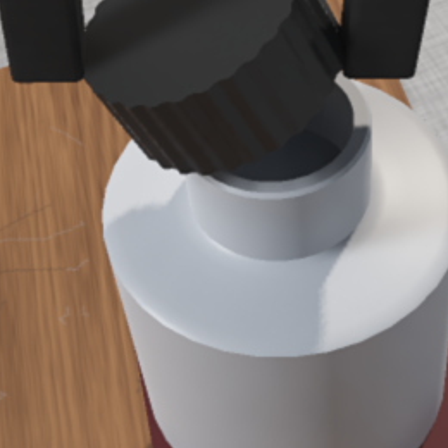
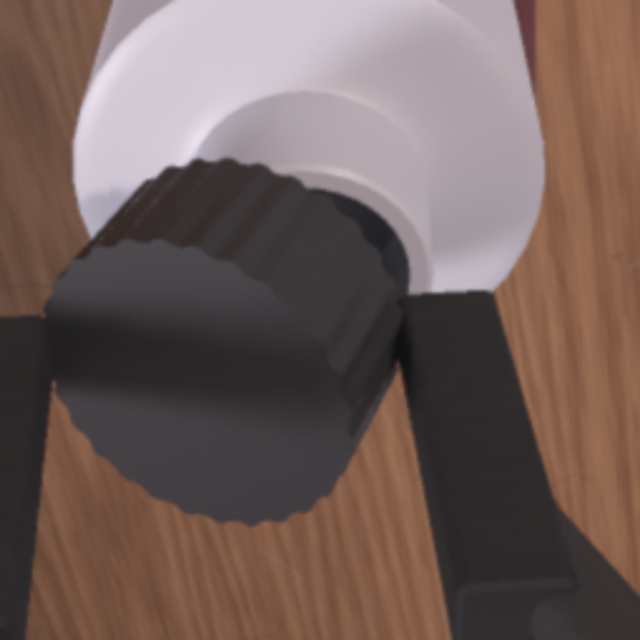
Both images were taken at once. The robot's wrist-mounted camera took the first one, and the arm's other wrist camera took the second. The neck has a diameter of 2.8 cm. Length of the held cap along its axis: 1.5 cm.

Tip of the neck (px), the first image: [273, 119]
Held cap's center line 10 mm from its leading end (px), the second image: [212, 356]
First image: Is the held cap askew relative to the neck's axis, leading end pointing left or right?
Right
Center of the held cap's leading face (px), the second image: [254, 296]
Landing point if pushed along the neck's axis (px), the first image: [238, 110]
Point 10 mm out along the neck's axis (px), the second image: [301, 337]
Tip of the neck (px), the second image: [303, 276]
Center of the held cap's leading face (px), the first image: [235, 79]
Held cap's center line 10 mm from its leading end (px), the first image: [203, 33]
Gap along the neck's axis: 6.4 mm
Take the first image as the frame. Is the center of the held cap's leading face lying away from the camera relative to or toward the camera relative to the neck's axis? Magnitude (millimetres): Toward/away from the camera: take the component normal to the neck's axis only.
Away, 2.5 mm
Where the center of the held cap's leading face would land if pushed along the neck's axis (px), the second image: [257, 258]
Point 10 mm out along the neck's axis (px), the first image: [269, 70]
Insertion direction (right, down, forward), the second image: [0.03, -0.44, 0.90]
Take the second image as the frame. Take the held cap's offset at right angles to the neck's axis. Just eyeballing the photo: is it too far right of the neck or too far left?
It's too far left.
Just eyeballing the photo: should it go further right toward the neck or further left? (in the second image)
It should go further right.
